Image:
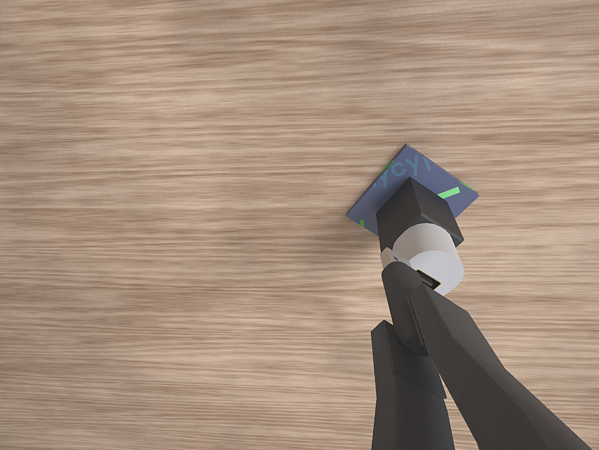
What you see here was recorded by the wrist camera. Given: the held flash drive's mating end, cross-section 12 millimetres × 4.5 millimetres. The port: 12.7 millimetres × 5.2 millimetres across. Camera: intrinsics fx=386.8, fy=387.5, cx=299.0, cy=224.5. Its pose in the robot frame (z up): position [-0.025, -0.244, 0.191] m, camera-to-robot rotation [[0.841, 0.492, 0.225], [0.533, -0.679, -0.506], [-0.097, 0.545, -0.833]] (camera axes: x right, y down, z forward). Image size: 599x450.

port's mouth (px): x=425, y=280
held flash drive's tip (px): x=394, y=258
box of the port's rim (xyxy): [409, 269, 441, 290]
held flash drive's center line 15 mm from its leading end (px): x=401, y=280
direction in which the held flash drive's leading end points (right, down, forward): [0.05, -0.46, 0.88]
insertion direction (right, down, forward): [0.10, -0.54, 0.83]
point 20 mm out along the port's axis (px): x=434, y=315
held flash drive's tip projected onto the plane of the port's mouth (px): x=393, y=250
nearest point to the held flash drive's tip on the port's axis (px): x=427, y=287
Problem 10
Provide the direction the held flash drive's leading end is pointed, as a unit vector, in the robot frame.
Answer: [0.01, -0.11, -0.99]
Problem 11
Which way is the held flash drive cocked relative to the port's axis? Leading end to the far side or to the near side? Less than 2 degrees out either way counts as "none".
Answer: far side
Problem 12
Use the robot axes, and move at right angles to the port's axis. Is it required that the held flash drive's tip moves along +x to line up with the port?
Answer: yes
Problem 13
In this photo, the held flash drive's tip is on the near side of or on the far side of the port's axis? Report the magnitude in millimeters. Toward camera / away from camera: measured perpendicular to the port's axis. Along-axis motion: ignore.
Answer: 18 mm to the near side
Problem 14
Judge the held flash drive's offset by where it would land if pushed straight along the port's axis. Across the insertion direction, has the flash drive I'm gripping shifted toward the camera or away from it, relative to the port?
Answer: It has shifted toward the camera.
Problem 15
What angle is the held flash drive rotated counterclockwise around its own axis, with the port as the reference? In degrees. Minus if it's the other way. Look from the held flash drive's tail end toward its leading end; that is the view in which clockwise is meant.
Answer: -1.5
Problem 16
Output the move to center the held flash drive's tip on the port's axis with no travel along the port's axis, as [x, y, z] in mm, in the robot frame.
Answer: [20.6, -4.1, 0.0]
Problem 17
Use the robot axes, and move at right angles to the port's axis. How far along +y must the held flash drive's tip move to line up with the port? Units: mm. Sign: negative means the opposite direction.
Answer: -4
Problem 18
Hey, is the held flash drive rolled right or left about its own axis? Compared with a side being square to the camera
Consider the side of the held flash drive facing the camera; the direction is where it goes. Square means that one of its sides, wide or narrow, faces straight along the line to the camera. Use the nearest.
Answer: left
